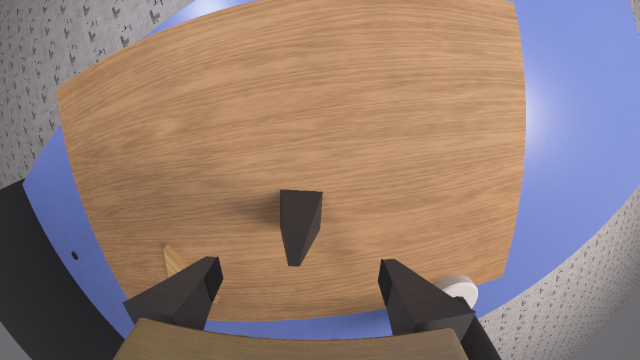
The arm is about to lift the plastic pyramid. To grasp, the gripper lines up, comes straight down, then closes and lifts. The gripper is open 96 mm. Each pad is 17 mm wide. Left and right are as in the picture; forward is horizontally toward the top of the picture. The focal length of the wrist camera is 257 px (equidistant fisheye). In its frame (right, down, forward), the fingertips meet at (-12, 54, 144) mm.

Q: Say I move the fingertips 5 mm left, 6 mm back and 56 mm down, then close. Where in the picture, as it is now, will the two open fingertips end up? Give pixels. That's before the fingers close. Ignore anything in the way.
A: (238, 231) and (357, 233)

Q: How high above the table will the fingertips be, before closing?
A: 71 mm

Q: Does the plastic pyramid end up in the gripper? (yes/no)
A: yes

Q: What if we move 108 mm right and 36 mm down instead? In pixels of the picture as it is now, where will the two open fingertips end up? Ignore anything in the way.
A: (385, 237) and (490, 230)

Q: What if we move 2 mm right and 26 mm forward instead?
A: (216, 232) and (387, 233)

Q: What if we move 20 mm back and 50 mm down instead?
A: (244, 250) and (363, 251)

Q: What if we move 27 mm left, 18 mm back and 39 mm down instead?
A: (208, 254) and (330, 259)

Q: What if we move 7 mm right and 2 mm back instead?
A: (232, 271) and (390, 272)

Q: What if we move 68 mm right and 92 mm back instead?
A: (329, 356) and (440, 343)

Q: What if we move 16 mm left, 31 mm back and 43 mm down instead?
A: (226, 265) and (344, 268)

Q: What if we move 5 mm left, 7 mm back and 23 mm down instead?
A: (225, 256) and (363, 258)
